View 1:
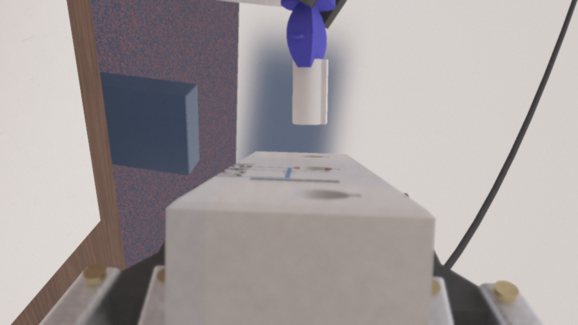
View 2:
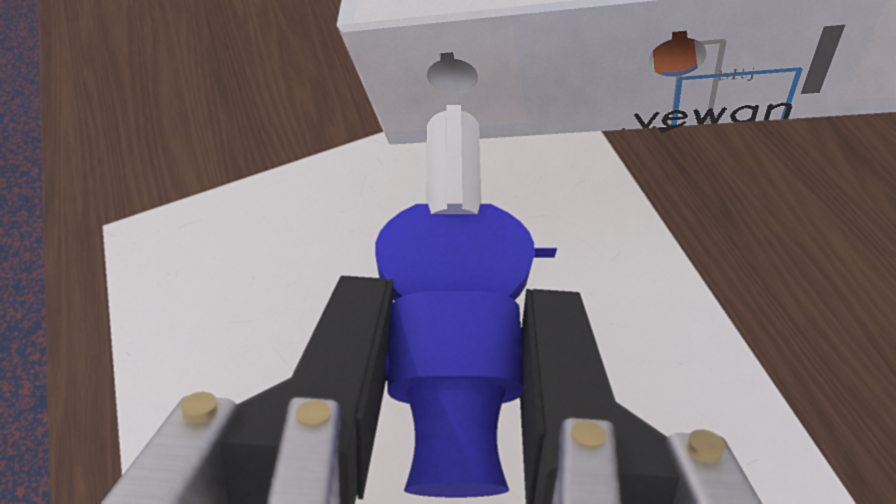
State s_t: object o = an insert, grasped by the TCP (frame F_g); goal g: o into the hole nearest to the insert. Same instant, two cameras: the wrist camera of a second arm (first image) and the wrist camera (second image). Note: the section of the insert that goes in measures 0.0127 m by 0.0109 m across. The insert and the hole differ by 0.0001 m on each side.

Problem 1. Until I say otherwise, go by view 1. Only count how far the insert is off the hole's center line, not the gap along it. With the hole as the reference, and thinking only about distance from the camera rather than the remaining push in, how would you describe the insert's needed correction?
Further from the camera
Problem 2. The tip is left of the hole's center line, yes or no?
Yes
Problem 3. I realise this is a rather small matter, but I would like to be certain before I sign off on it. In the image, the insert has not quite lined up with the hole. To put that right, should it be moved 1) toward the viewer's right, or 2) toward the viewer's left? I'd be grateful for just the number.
1
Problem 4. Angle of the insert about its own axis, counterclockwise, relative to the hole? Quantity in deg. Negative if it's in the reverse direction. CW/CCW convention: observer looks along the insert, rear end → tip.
-12.0
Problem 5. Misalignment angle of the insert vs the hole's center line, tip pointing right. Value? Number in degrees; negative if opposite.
1.2
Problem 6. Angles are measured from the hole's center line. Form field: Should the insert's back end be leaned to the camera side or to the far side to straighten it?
The back end should be leaned 4.1° to the far side.
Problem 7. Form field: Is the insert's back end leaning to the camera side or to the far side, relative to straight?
The back end leans 4.1° to the camera side.
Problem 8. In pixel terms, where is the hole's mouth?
(310, 156)
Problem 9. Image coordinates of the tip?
(307, 123)
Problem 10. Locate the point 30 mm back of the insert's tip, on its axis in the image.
(308, 40)
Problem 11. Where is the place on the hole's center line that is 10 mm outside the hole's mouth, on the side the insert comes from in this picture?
(310, 129)
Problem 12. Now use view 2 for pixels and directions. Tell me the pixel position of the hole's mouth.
(452, 76)
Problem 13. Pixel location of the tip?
(453, 125)
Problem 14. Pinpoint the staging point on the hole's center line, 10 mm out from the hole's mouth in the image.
(449, 113)
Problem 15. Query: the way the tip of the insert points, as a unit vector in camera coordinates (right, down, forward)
[0.00, -0.89, 0.46]
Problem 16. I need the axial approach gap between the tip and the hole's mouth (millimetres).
12 mm
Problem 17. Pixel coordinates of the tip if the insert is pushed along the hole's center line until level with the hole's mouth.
(456, 81)
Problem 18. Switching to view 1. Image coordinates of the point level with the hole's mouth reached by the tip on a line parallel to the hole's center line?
(306, 156)
